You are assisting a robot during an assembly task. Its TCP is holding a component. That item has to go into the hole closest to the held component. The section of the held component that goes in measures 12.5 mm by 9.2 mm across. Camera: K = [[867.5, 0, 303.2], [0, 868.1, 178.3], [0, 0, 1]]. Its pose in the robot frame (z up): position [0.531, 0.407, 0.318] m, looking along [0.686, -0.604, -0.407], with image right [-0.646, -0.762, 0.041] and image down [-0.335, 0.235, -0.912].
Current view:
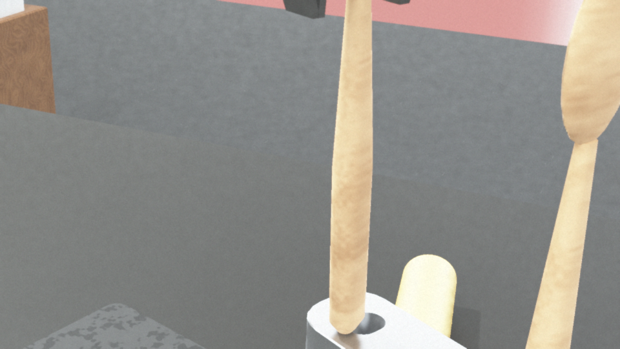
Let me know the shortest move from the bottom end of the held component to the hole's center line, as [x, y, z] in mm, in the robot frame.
[-1.2, -7.2, 0.0]
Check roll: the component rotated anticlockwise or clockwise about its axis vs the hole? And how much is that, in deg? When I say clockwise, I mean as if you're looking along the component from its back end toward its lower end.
anticlockwise, 11°
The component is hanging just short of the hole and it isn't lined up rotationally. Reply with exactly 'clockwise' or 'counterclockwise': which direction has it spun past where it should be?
counterclockwise
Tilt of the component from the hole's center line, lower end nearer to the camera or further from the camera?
further
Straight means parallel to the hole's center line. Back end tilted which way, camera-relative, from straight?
Toward the camera.
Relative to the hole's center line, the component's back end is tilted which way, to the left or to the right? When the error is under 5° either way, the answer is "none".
none
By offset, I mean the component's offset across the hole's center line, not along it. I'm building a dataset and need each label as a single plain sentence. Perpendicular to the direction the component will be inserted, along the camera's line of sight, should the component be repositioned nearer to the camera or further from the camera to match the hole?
It should be repositioned further from the camera.
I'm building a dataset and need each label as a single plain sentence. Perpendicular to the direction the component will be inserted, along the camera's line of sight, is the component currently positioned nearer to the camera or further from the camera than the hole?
It is positioned nearer to the camera.
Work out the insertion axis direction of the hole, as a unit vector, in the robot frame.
[0.00, 0.00, -1.00]
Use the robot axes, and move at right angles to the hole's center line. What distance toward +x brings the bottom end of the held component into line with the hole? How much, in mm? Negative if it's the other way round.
-1
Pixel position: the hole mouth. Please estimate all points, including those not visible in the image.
(365, 323)
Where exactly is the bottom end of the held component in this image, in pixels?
(346, 326)
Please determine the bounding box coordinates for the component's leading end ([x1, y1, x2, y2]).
[335, 318, 357, 334]
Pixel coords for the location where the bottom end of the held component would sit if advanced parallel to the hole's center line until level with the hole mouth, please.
(346, 329)
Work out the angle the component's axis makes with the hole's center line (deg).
9°
